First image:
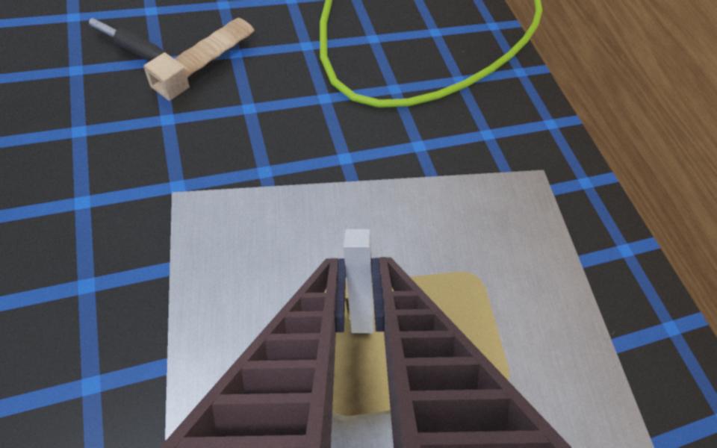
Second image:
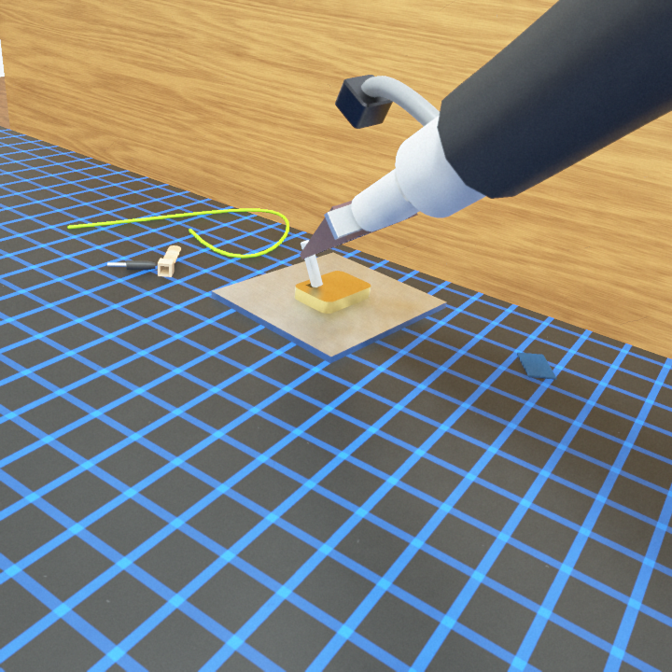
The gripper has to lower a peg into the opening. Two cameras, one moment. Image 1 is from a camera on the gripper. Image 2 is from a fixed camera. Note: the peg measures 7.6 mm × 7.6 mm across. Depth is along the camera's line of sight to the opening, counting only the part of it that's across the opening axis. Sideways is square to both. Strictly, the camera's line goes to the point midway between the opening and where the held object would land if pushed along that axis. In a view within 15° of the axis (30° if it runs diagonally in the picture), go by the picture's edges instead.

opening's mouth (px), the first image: (358, 307)
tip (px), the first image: (363, 324)
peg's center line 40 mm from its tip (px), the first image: (357, 244)
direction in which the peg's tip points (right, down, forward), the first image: [0.05, 0.74, 0.67]
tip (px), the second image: (317, 285)
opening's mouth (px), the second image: (311, 285)
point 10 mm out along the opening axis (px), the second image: (312, 275)
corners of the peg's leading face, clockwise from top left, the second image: (311, 286), (318, 284), (322, 284), (316, 287)
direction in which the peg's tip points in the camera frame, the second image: [0.23, 0.91, 0.34]
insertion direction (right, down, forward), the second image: [-0.11, 0.87, 0.48]
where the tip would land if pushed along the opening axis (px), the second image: (317, 287)
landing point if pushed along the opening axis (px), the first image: (362, 326)

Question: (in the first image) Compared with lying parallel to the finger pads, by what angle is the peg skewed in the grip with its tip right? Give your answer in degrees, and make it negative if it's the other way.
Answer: 1.9

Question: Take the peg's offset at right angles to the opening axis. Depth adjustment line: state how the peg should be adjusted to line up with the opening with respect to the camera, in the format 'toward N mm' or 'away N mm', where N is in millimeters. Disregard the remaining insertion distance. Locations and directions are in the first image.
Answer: away 5.7 mm

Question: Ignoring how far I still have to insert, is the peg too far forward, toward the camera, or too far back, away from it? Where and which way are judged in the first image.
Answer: It's too far forward.

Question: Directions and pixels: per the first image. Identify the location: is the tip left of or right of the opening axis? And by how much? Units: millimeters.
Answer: right, 3.9 mm

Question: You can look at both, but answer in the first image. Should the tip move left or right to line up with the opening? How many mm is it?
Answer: left, 3.9 mm

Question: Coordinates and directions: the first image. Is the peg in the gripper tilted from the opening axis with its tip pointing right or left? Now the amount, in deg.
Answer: right, 15.9°

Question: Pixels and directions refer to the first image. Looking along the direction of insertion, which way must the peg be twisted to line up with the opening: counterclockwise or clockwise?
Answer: counterclockwise

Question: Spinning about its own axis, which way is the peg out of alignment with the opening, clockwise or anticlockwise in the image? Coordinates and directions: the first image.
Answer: It's out clockwise.

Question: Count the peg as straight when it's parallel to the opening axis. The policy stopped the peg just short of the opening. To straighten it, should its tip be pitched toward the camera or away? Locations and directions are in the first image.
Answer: Its tip should be pitched away from the camera.

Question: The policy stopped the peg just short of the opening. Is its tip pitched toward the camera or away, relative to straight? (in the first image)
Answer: Its tip is pitched toward the camera.
